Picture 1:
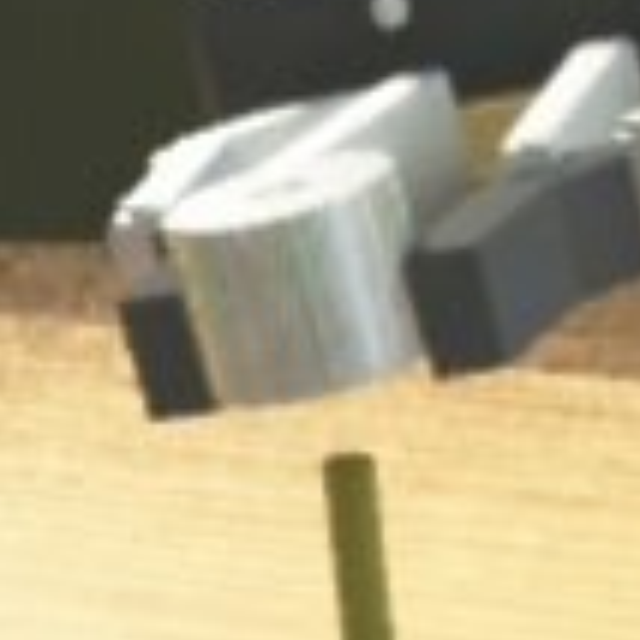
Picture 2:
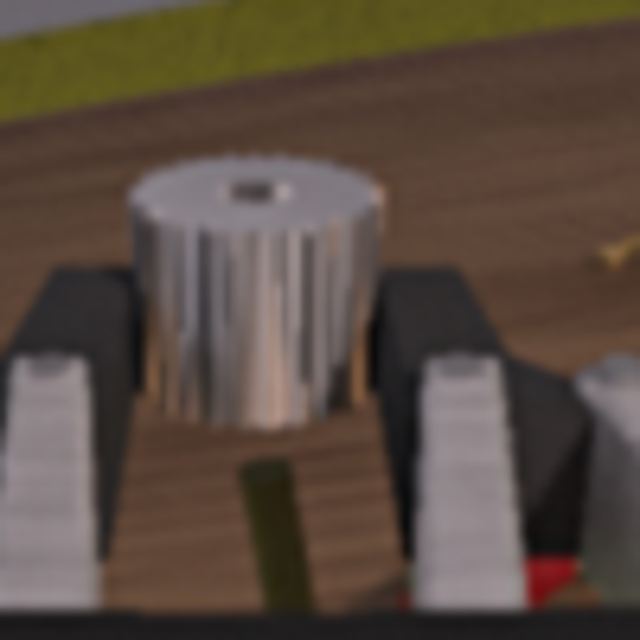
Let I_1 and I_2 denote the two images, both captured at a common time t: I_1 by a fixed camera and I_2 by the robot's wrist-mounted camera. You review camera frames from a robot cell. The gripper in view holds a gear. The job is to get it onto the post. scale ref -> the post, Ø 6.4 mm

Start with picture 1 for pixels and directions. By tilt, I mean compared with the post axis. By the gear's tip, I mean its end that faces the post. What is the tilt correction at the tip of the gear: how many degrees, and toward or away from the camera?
3.6° away from the camera
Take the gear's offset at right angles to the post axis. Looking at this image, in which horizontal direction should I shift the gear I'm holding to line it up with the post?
To the right.
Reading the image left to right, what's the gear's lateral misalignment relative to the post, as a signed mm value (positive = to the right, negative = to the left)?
-1 mm
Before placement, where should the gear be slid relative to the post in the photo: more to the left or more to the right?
It should be slid more to the right.
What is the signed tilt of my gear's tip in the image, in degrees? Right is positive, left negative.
8.9°
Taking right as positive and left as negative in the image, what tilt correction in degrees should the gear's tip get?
-8.9°
